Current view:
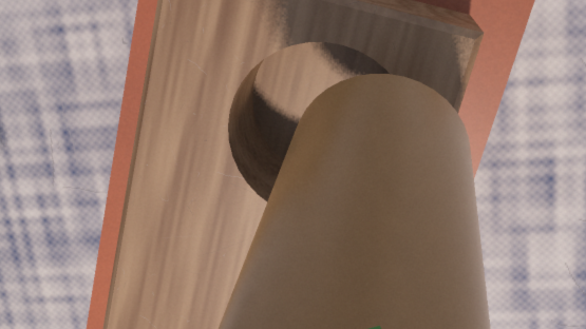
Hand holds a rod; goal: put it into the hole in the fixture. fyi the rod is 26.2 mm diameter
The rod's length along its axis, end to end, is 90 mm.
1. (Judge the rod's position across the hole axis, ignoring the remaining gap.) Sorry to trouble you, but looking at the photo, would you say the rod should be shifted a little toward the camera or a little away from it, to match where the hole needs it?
away

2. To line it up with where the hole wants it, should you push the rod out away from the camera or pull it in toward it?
Push out

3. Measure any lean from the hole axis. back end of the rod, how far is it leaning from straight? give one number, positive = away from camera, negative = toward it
+10°

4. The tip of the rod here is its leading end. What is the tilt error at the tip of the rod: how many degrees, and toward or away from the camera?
10° toward the camera
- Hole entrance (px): (319, 134)
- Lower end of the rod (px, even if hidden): (380, 150)
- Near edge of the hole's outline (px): (336, 44)
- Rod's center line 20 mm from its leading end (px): (371, 224)
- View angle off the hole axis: 18 deg
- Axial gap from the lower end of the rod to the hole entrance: 10.0 mm
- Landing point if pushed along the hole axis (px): (382, 131)
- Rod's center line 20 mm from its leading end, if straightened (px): (377, 201)
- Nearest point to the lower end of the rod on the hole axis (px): (312, 153)
